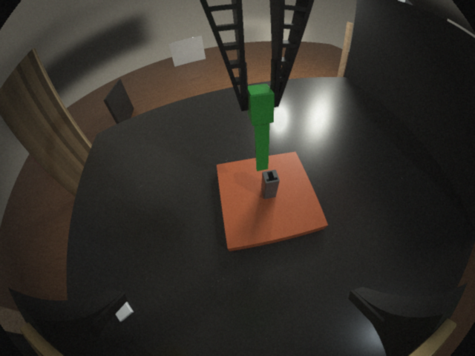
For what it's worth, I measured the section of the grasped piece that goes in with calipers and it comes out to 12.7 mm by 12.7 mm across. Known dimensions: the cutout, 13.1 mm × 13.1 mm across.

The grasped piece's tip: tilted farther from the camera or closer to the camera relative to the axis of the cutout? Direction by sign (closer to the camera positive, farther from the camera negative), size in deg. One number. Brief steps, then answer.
Tip at (261, 165)
50 mm back along its center line: (260, 131)
If it were straight, that would be at (262, 130)
The difference has a component of 0.5 px closer to the camera
At about 0.7 px/mm, that's 0.5 / 0.7 = 0.7 mm
Its upper end leans asin(0.7 / 50) = 1° that way, so its tip points farther from the camera
=> -1
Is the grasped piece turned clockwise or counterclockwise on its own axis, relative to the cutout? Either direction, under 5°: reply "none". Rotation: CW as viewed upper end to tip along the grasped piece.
none
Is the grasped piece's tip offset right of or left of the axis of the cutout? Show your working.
Tip at (261, 165), cutout at (270, 176)
Gap along the axis ≈ 12.2 mm
Pushed straight in, it lands at (260, 172)
Its miss has a component of 10.4 px left
Scale that way ≈ 0.86 px/mm
Offset = 10.4 / 0.86 = 12.1 mm
=> left
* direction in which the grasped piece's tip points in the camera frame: [0.12, 0.57, 0.81]
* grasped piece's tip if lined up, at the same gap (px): (271, 169)
